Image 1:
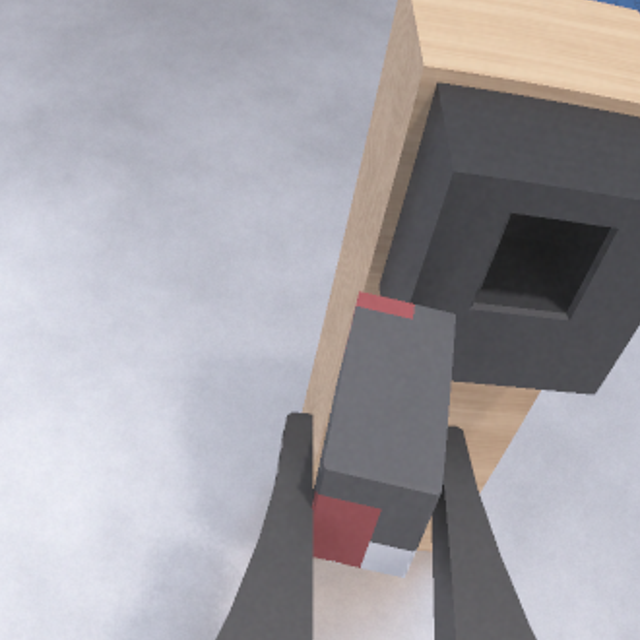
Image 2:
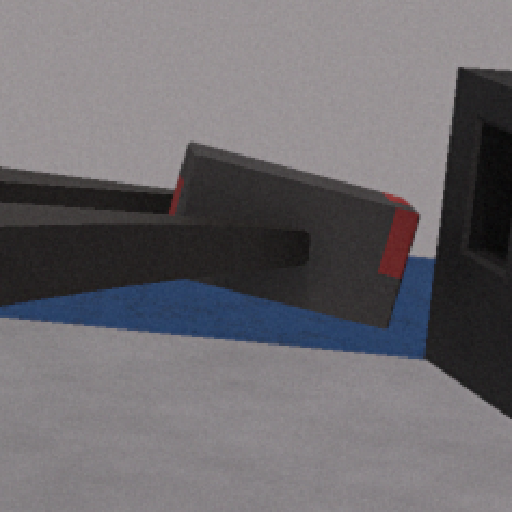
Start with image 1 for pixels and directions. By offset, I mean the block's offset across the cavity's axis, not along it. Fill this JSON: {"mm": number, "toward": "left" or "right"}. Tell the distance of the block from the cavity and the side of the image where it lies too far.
{"mm": 26.2, "toward": "left"}
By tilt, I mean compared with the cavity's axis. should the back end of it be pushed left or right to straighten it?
right
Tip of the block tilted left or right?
Right
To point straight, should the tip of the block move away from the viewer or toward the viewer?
toward
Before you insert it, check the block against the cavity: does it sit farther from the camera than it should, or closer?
Farther
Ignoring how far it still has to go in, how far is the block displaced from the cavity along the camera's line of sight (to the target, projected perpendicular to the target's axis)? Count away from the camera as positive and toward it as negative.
+7.5 mm
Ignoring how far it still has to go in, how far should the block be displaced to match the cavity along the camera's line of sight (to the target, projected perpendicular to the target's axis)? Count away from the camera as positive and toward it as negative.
-7.5 mm
